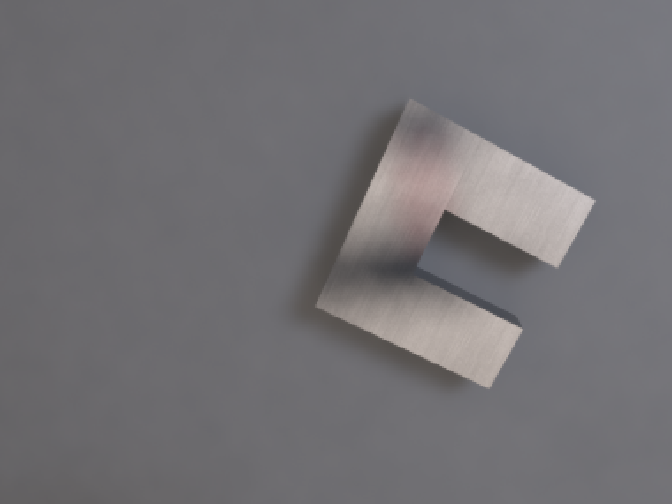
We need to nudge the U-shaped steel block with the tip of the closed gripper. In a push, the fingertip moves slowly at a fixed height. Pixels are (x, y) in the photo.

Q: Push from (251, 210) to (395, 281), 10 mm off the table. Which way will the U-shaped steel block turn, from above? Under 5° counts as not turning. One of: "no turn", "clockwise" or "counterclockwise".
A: counterclockwise
